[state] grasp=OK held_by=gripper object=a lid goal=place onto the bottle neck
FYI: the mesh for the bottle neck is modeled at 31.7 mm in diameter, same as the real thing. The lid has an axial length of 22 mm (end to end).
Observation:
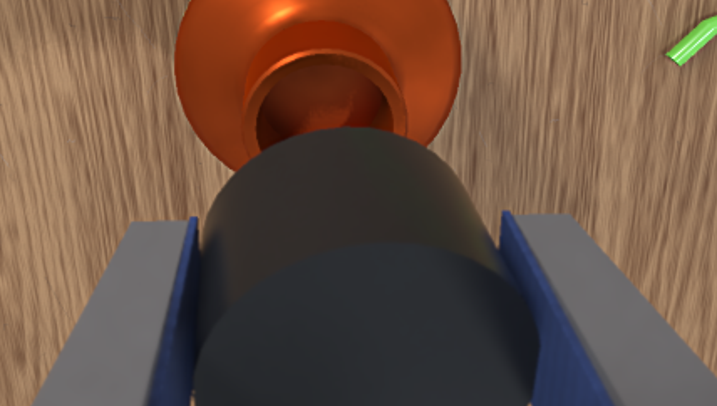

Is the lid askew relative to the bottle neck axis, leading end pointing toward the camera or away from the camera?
Toward
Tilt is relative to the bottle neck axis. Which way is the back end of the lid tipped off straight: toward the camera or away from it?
The back end is tipped away from the camera.
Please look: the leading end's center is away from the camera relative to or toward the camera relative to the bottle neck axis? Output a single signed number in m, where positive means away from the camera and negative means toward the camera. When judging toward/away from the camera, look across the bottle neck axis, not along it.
-0.0016
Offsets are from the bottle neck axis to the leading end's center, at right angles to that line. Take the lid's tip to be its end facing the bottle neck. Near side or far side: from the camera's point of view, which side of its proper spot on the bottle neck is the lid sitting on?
Near side
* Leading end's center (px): [338, 246]
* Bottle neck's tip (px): [324, 128]
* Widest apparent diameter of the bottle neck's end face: 161 px
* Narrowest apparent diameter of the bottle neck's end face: 145 px
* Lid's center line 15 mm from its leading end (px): [357, 331]
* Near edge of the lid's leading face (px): [325, 127]
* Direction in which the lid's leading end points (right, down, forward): [-0.08, -0.38, 0.92]
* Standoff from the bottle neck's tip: 0.0381 m
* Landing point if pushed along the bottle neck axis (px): [324, 121]
